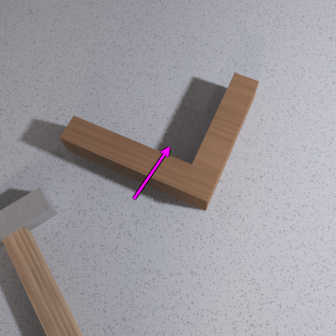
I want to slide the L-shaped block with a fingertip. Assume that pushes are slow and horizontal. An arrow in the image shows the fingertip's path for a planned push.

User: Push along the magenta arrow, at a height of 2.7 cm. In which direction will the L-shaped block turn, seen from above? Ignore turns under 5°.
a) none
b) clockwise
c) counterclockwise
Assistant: a
